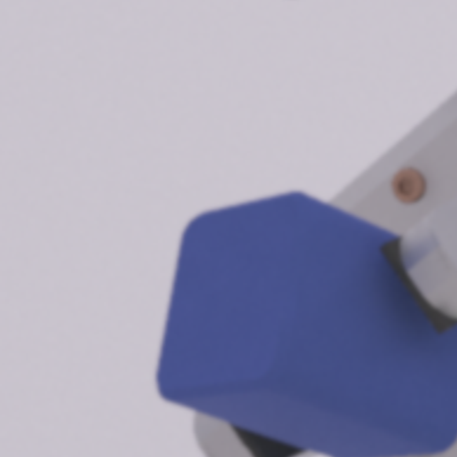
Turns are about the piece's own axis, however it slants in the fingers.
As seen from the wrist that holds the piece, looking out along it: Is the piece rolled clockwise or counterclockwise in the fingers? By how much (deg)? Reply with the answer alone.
Counterclockwise, 28°
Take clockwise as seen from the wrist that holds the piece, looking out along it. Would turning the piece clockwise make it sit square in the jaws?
Yes
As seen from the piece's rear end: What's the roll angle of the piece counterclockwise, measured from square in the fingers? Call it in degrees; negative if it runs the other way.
28
